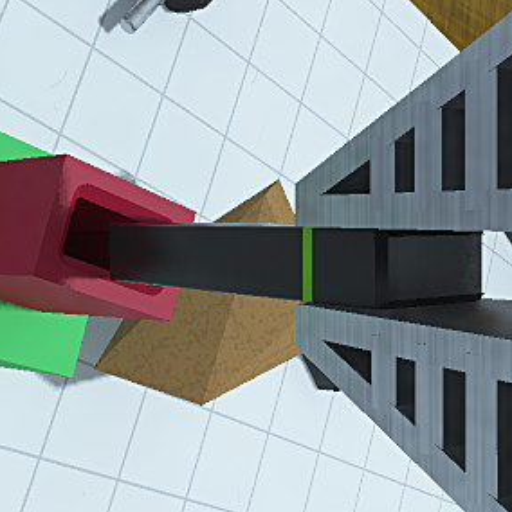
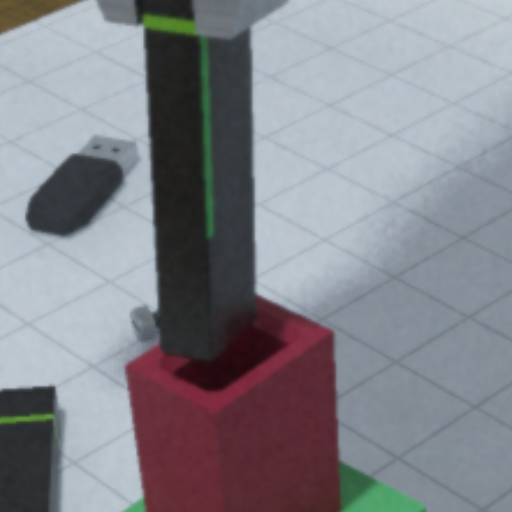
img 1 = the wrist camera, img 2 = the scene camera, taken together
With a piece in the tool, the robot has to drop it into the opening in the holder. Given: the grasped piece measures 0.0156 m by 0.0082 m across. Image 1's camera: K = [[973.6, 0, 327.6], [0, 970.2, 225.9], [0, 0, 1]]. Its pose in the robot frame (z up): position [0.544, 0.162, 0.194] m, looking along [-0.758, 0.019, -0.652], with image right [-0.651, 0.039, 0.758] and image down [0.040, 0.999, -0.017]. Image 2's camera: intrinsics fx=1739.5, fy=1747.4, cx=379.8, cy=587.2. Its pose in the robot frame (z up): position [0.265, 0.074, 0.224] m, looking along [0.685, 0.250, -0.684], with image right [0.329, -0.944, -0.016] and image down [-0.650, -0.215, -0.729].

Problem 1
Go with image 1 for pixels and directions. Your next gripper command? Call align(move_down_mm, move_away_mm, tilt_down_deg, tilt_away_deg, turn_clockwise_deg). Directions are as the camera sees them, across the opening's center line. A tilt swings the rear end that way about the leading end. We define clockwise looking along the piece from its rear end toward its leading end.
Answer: align(-1.4, -3.5, -2, 10, 19)
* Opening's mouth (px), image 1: (121, 241)
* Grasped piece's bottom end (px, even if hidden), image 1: (154, 250)
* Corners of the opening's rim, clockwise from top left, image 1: (84, 195), (168, 230), (155, 284), (68, 253)
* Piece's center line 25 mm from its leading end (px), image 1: (251, 255)
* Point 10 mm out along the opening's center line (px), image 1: (164, 240)
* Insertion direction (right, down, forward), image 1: [-0.76, 0.02, 0.65]
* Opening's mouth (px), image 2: (230, 347)
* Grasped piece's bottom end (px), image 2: (209, 339)
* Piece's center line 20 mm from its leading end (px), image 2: (204, 206)
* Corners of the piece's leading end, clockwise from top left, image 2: (163, 355), (208, 315), (253, 323), (210, 365)
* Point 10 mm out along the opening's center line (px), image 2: (225, 289)
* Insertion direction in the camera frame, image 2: [0.02, 0.73, 0.68]
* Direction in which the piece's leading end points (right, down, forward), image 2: [-0.02, 0.83, 0.55]
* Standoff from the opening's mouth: 3 mm
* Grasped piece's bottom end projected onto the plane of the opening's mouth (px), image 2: (211, 359)
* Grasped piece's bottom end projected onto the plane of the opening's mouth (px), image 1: (139, 250)
